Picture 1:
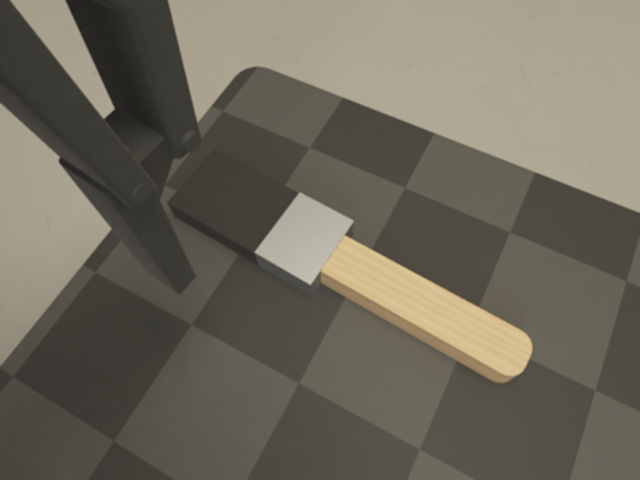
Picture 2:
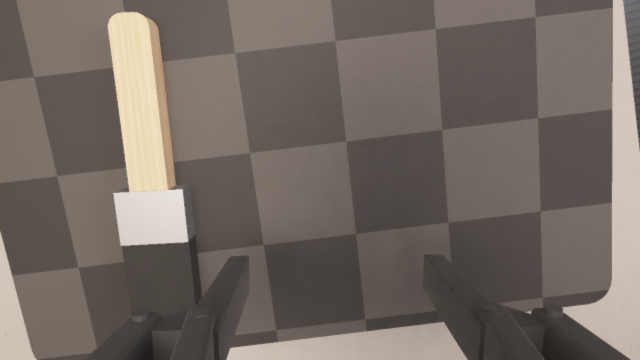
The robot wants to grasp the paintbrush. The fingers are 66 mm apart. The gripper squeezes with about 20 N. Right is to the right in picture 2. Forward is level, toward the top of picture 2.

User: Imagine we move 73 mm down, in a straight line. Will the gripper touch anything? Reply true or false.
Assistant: true

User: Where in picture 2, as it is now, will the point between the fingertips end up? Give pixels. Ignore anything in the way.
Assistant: [328, 220]

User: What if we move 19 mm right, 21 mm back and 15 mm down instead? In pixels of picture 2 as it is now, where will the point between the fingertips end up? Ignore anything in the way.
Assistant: [378, 305]

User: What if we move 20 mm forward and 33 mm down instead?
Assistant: [332, 200]

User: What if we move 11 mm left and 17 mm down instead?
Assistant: [308, 256]

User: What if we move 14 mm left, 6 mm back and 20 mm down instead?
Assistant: [299, 269]

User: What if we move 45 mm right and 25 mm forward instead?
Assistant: [458, 208]

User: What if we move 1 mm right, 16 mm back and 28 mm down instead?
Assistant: [335, 281]

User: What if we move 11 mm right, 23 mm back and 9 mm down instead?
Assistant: [361, 316]
